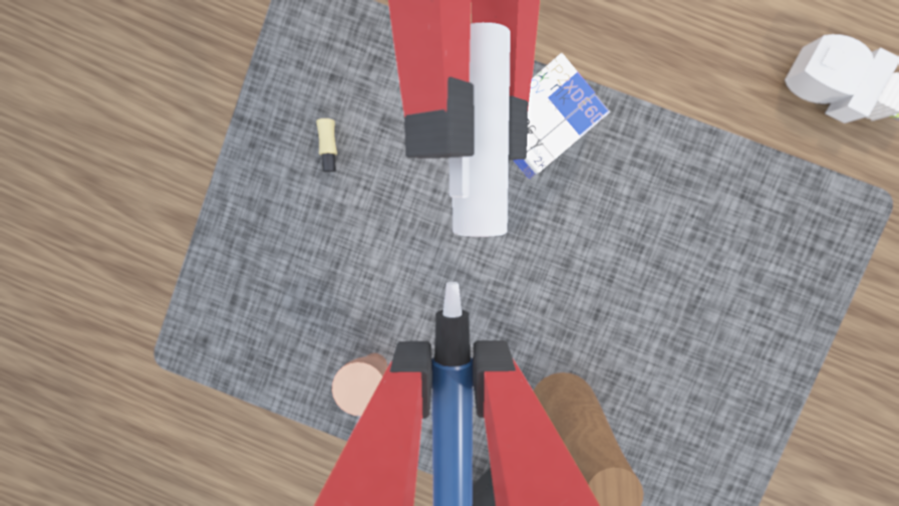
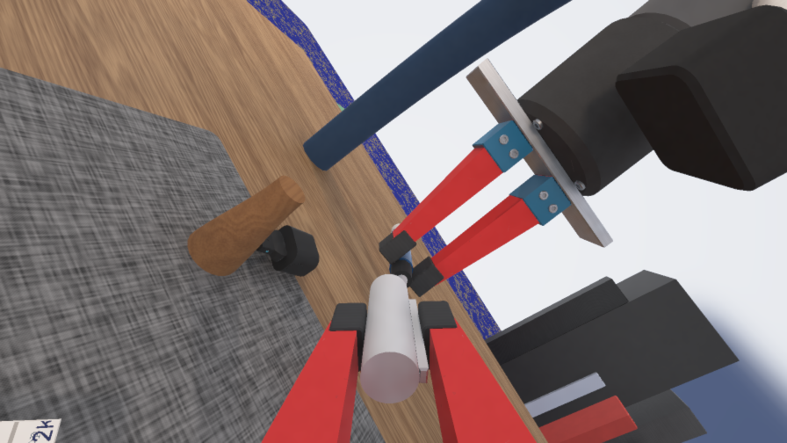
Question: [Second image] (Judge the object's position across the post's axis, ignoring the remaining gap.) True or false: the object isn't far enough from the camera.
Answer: True
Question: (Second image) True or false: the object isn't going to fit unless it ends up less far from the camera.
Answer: False
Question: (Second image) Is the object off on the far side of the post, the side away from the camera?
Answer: No
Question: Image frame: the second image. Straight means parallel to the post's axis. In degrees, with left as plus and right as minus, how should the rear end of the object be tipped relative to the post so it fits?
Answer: +2°
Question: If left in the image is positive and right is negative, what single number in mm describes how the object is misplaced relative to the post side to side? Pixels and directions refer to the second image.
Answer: +5 mm
